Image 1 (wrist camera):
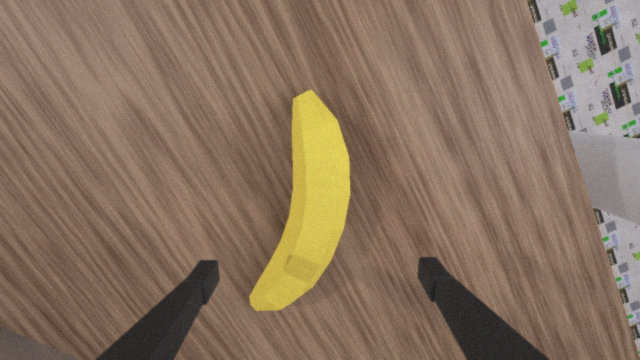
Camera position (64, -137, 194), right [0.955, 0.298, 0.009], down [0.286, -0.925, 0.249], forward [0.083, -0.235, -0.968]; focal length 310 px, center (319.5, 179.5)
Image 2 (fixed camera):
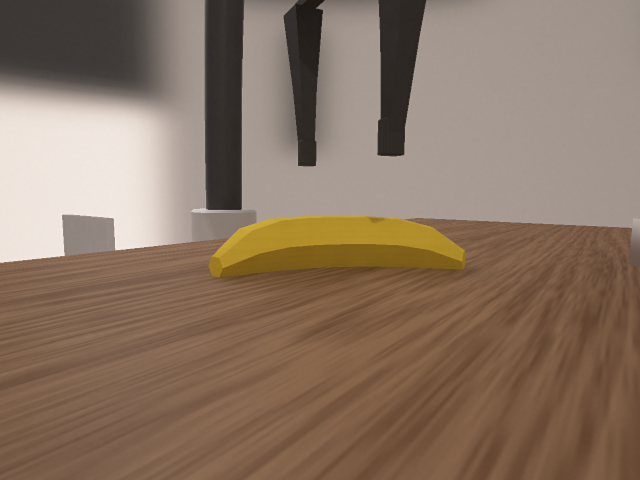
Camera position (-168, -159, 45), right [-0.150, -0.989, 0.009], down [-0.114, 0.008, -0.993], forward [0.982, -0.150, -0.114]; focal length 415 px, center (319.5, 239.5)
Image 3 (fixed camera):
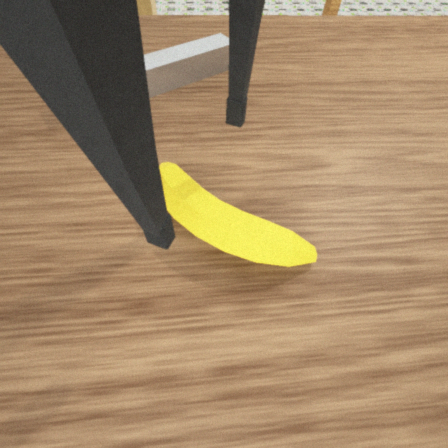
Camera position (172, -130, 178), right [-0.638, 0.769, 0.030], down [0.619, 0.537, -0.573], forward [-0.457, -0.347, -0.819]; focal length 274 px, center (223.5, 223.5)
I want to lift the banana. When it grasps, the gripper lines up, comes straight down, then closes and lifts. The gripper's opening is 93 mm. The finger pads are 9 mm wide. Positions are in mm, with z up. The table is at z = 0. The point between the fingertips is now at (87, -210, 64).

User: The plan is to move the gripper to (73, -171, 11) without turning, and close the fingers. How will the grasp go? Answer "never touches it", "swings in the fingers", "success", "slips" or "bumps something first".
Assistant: success
